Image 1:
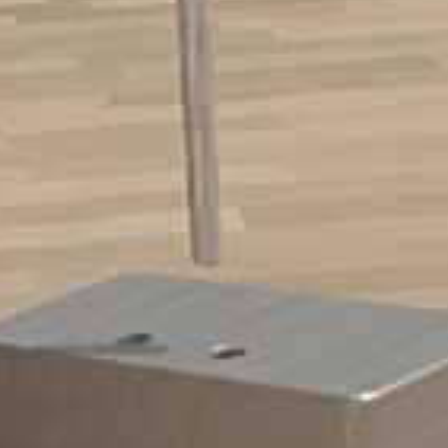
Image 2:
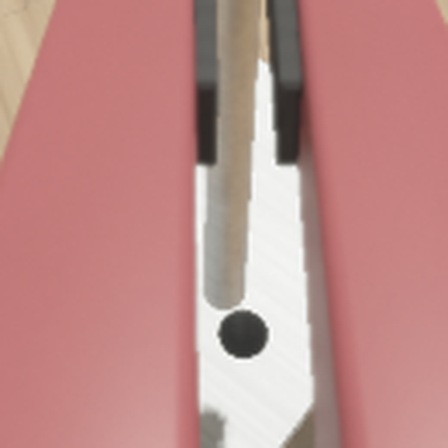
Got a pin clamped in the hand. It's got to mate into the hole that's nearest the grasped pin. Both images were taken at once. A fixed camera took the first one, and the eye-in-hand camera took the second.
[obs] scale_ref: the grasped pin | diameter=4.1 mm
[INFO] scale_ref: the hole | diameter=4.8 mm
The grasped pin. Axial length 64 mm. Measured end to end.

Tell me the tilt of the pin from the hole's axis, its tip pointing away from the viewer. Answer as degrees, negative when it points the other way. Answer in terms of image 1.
0
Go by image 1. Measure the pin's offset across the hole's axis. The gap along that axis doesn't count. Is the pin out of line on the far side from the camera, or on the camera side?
On the far side from the camera, 2 mm.
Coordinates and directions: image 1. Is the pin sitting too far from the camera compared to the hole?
Yes
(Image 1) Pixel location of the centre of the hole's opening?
(227, 352)
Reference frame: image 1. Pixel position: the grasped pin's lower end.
(207, 264)
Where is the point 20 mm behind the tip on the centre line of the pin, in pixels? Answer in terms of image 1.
(198, 107)
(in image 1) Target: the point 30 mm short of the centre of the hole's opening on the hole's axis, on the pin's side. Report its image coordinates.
(215, 119)
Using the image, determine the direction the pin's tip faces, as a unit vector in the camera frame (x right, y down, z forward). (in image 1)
[0.07, 0.94, 0.33]
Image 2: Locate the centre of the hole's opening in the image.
(243, 333)
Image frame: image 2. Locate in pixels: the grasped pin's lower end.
(223, 293)
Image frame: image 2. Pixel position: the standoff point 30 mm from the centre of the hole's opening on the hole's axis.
(251, 159)
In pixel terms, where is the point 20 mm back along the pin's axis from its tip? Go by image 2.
(228, 171)
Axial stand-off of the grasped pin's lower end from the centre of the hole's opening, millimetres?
11 mm
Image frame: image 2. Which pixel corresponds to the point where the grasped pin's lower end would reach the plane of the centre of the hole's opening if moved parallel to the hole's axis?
(221, 352)
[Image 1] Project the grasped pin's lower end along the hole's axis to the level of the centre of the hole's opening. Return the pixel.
(212, 349)
